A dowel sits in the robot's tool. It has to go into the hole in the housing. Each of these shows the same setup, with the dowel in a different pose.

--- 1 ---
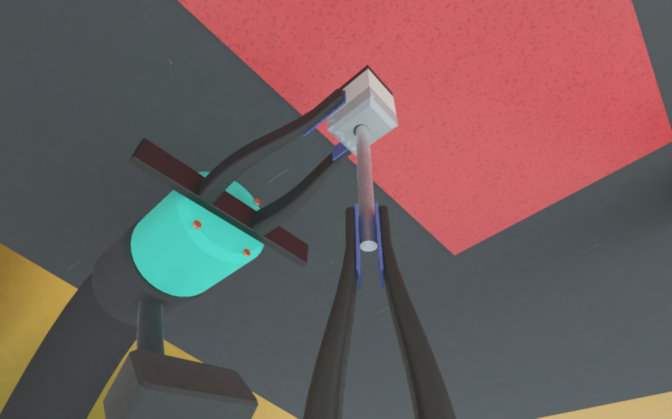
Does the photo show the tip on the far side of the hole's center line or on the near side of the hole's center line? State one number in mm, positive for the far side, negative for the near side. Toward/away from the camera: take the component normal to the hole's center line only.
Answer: 0
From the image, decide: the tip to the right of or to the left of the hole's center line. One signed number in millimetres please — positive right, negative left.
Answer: 1
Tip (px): x=362, y=130
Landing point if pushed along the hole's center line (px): x=362, y=130

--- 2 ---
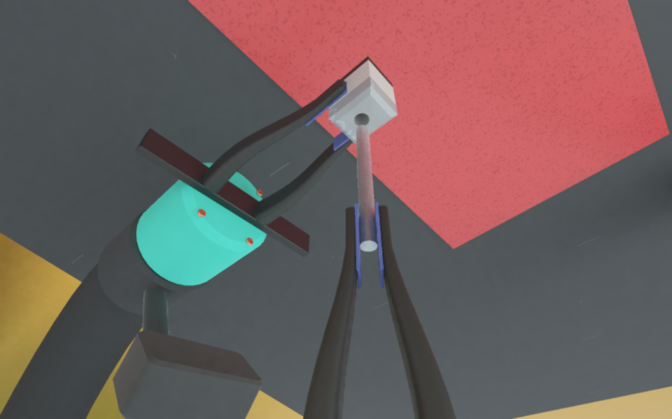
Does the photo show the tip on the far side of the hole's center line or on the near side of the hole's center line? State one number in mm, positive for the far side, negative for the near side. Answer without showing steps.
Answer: 0
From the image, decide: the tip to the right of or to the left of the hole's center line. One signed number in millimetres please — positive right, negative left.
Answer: 0
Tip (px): x=362, y=130
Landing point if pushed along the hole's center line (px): x=361, y=119

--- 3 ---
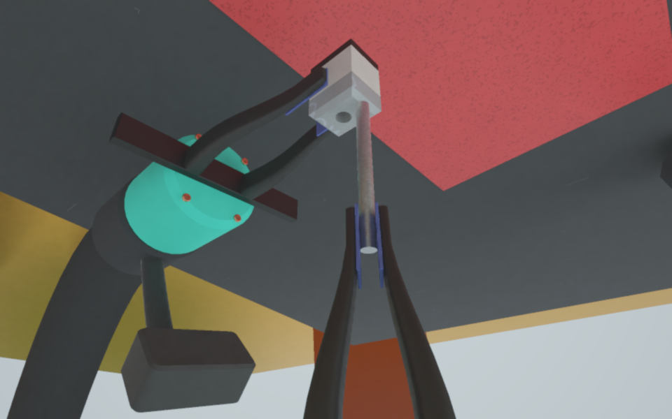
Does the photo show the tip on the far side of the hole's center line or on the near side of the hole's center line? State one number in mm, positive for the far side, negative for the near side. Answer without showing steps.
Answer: -7
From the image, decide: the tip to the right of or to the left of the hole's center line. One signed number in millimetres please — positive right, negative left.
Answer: 8
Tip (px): x=362, y=105
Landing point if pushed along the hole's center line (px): x=362, y=105

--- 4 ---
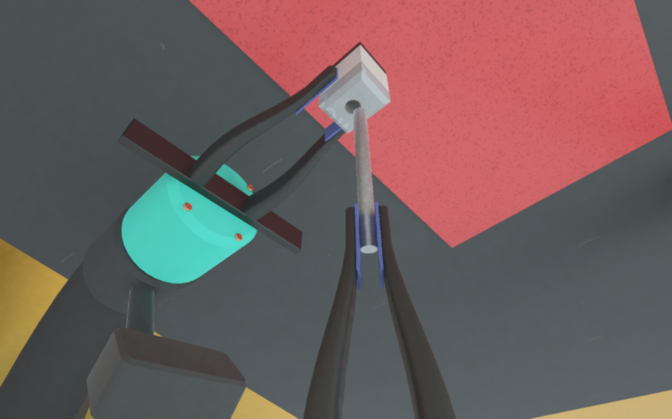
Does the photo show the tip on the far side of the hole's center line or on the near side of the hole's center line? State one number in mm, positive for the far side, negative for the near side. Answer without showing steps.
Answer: -1
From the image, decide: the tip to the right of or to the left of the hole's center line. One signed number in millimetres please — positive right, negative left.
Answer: 3
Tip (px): x=359, y=112
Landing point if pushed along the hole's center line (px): x=359, y=105

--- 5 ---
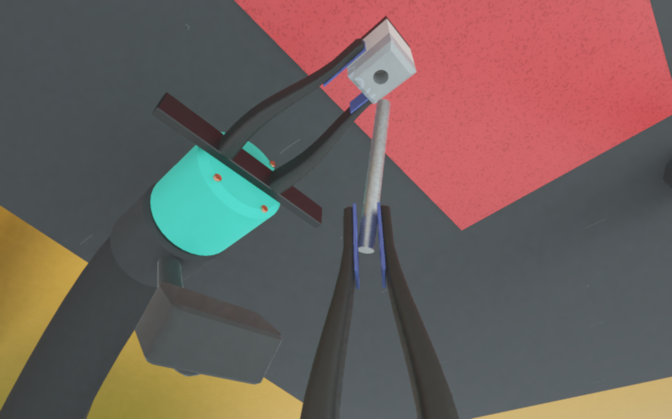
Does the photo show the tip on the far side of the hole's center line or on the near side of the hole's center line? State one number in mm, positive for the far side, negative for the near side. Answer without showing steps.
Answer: -1
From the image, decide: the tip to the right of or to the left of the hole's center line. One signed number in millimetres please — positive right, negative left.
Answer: 0
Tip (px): x=383, y=103
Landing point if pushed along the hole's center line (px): x=379, y=75

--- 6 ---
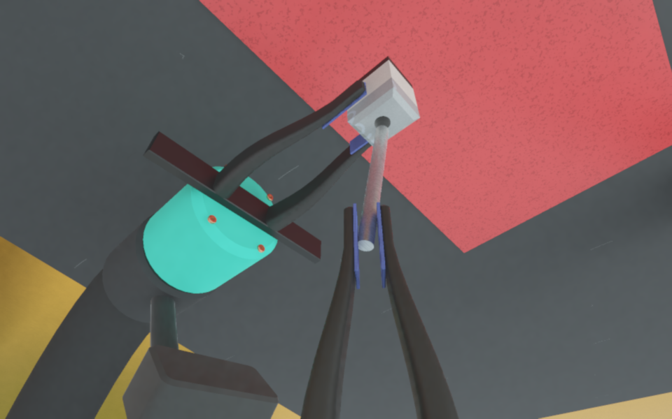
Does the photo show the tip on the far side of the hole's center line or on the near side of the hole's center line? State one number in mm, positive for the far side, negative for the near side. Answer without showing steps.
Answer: 3
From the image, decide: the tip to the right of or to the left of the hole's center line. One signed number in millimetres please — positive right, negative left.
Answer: 0
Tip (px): x=382, y=130
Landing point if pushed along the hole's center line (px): x=382, y=129
